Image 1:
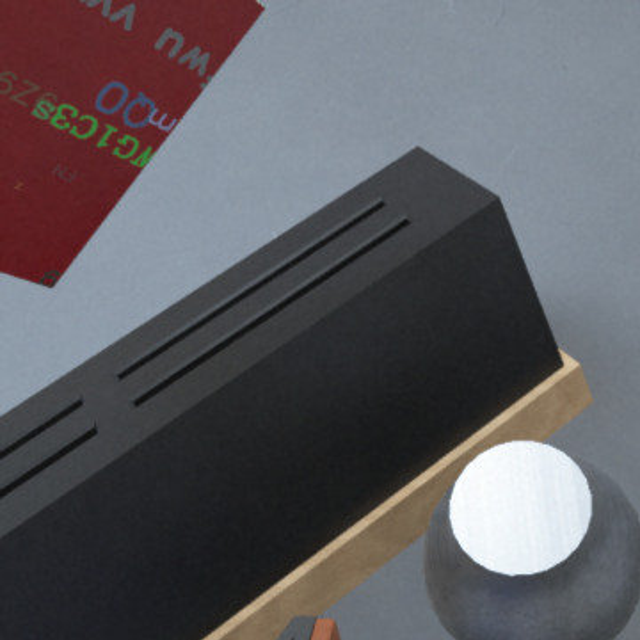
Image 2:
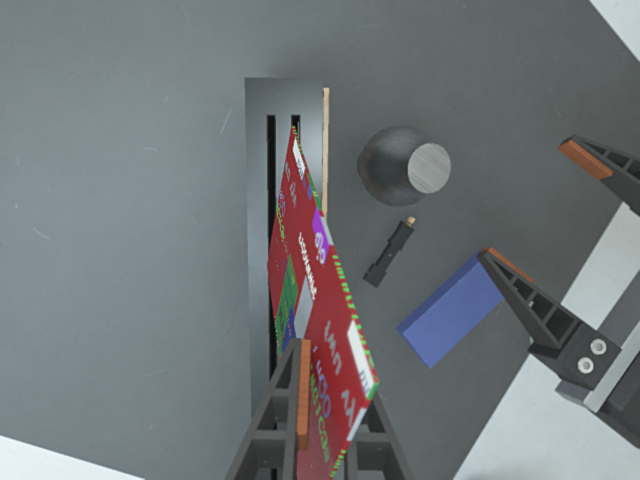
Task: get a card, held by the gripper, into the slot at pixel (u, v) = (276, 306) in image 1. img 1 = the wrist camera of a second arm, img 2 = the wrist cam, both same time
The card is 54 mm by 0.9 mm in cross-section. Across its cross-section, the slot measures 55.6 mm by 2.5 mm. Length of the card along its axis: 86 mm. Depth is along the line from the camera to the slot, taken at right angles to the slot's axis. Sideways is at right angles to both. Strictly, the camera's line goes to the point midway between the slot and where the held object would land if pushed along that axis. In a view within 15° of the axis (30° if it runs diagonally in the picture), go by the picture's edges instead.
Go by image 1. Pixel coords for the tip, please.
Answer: [154, 153]
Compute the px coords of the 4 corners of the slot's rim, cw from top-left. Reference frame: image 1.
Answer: [130, 399], [404, 216], [411, 220], [134, 406]
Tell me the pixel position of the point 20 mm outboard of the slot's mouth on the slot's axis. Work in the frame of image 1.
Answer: [212, 212]
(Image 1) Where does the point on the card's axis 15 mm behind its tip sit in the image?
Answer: [57, 105]
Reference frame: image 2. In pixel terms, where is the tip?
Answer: [278, 203]
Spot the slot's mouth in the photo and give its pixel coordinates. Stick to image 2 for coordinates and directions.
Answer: [295, 189]
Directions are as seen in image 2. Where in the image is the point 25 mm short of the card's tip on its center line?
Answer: [289, 252]
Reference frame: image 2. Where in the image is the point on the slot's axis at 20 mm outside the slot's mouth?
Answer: [291, 194]
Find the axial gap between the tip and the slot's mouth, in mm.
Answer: 30.6 mm
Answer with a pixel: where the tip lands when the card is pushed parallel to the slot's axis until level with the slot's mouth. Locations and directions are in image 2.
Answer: [286, 194]
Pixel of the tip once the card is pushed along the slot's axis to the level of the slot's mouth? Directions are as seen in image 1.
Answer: [259, 304]
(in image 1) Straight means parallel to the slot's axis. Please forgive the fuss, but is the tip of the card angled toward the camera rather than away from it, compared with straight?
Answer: No
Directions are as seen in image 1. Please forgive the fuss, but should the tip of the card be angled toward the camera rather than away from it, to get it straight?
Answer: Yes
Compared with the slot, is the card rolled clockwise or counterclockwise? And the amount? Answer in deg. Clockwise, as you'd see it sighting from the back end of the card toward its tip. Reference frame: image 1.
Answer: clockwise, 8.6°
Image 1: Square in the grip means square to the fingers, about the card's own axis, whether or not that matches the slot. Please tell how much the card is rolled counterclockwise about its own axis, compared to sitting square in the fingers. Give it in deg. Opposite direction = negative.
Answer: -11.5
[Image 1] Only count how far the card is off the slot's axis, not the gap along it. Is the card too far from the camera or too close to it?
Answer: Too far from the camera, by 3.3 mm.
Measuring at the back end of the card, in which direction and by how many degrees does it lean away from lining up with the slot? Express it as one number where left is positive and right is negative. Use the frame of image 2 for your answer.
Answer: -11.4°
